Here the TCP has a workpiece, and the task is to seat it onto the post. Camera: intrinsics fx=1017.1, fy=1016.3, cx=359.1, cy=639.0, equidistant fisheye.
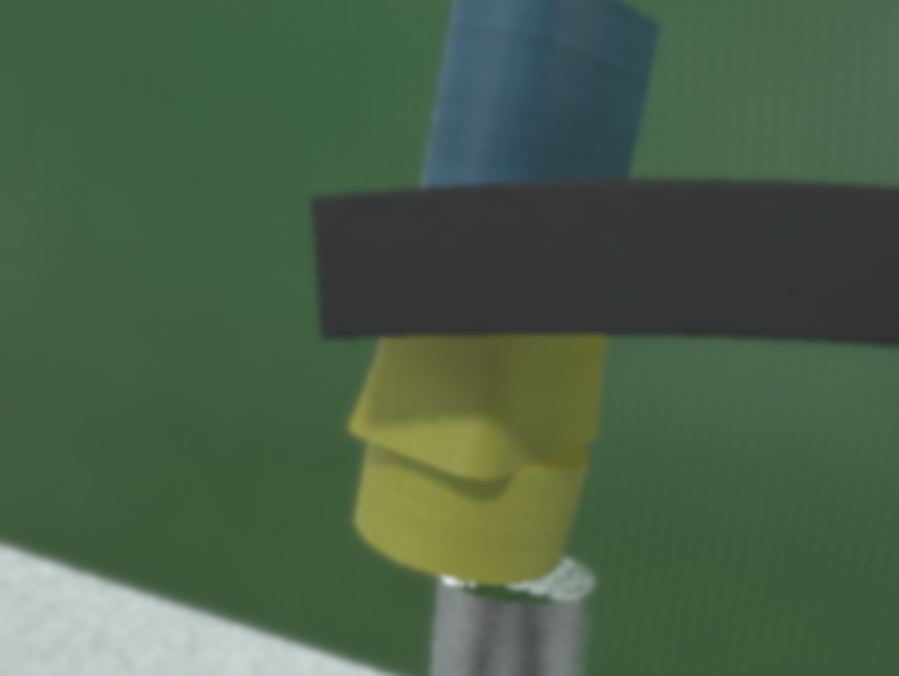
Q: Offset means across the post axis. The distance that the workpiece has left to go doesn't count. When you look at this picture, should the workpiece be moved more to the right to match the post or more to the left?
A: right

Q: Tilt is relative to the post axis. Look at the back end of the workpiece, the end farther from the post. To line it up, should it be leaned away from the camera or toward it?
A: Away

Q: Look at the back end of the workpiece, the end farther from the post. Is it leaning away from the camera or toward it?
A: Toward it

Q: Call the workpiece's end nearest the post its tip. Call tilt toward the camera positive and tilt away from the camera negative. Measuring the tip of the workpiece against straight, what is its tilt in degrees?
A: -4°

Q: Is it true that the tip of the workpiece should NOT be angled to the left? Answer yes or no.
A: yes

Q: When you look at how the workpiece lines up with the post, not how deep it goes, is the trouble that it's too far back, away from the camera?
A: No

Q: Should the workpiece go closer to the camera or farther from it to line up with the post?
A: Farther
